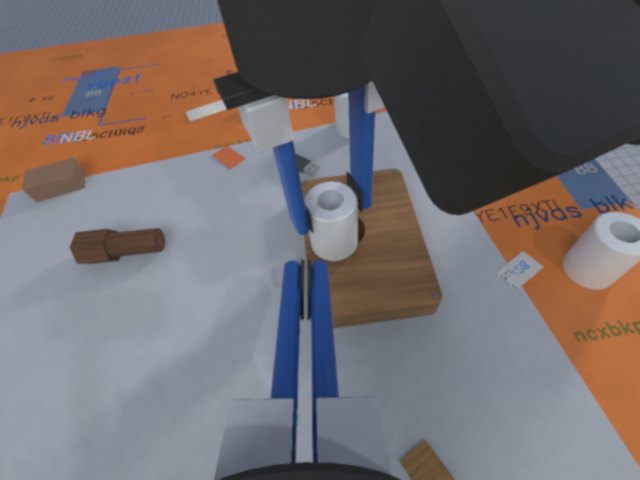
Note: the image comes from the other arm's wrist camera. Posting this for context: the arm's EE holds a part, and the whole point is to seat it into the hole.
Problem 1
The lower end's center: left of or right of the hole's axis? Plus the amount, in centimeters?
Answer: left, 0.69 cm
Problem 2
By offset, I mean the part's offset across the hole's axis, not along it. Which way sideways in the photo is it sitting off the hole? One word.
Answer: left
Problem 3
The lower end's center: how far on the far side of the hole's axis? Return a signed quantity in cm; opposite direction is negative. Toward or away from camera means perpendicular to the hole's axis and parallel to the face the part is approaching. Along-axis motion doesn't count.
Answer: -1.36
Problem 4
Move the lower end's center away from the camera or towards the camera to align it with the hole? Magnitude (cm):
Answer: away, 1.36 cm
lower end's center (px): [334, 241]
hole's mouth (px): [341, 229]
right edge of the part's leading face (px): [357, 239]
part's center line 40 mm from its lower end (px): [331, 208]
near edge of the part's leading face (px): [335, 260]
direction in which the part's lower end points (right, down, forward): [0.07, 0.58, 0.81]
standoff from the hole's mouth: 0.42 cm
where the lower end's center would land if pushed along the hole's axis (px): [334, 244]
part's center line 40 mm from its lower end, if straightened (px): [331, 208]
